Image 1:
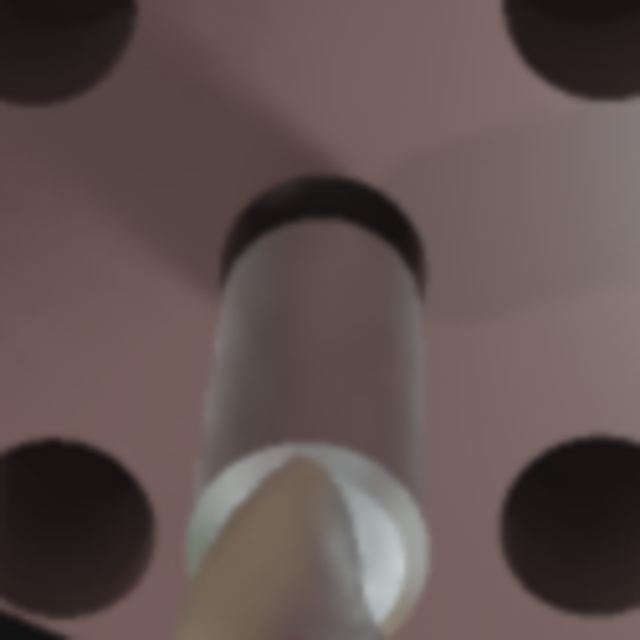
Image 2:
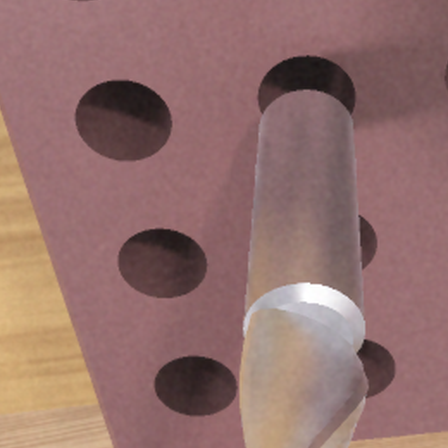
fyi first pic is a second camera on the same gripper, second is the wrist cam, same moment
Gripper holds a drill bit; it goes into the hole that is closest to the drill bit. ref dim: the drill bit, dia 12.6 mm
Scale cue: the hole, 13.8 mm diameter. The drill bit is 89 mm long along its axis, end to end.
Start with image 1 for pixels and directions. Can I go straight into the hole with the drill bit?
Yes. It's lined up and straight, so guide it straight in.
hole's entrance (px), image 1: x=323, y=272
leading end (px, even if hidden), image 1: x=321, y=307
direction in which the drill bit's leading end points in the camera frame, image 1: [0.00, -0.42, 0.91]
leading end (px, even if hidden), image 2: x=306, y=125
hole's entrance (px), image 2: x=306, y=98
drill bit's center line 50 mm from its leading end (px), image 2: x=303, y=413
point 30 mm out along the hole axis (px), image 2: x=307, y=233
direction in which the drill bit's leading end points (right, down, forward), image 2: [0.01, -0.49, 0.87]
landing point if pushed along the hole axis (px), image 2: x=306, y=98
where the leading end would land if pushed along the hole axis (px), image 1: x=323, y=273
